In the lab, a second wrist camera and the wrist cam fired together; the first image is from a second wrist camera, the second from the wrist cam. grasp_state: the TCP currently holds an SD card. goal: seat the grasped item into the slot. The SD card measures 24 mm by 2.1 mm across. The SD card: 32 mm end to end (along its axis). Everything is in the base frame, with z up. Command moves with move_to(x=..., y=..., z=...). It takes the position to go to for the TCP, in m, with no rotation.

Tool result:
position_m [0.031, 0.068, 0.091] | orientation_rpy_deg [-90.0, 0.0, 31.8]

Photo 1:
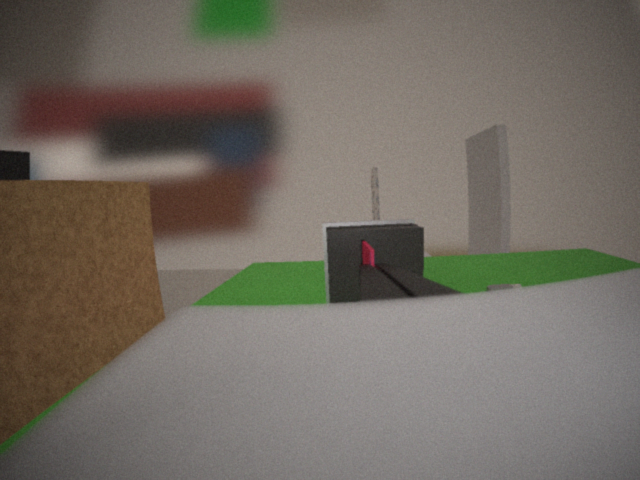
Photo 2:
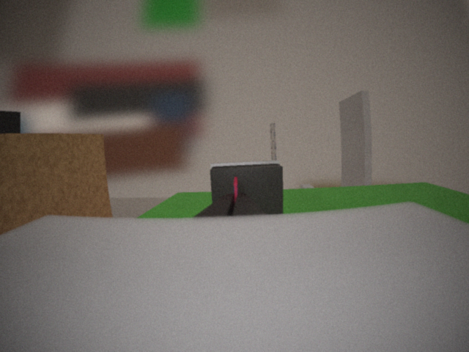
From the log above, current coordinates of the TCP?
[0.031, 0.068, 0.091]
